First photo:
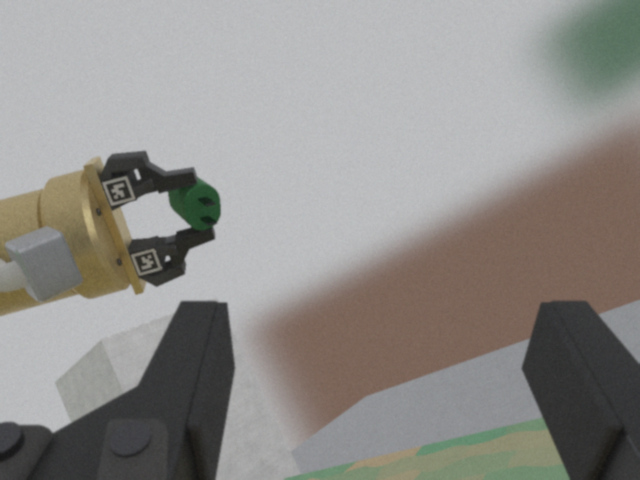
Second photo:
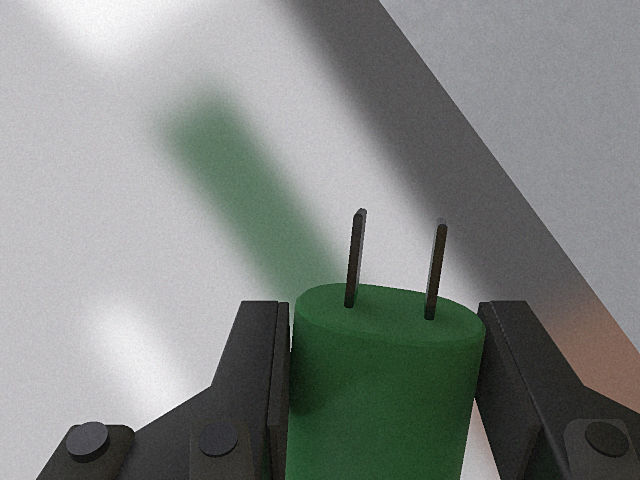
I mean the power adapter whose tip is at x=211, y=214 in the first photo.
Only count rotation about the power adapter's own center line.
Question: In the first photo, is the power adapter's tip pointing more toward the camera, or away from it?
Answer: toward

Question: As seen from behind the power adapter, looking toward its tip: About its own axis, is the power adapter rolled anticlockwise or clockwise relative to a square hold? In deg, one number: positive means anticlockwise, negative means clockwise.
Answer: 10.8

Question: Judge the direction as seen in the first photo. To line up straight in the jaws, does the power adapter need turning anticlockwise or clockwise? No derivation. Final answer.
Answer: anticlockwise
